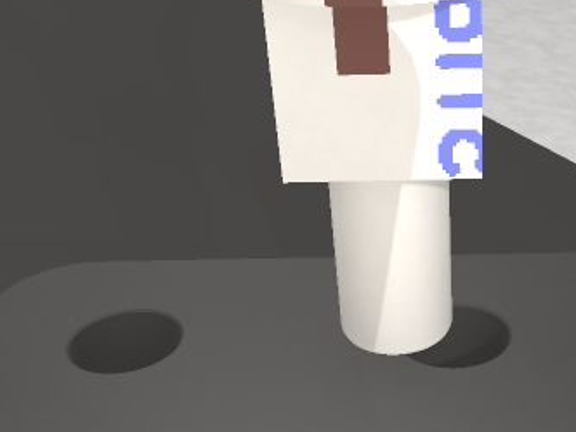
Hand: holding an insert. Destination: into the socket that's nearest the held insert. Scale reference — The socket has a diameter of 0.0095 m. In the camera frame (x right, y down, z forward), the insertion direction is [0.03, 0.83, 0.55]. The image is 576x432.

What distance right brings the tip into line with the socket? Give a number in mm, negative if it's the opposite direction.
4.7
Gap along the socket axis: 2.6 mm
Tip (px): [396, 324]
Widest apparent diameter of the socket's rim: 112 px
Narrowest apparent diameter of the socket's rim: 62 px
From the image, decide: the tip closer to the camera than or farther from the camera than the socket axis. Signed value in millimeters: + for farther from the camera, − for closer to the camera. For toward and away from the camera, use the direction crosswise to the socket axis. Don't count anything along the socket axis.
-2.1
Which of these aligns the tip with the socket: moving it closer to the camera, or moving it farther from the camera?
Farther
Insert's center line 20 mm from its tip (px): [383, 89]
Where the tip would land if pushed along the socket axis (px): [398, 350]
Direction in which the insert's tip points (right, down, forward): [0.03, 0.83, 0.55]
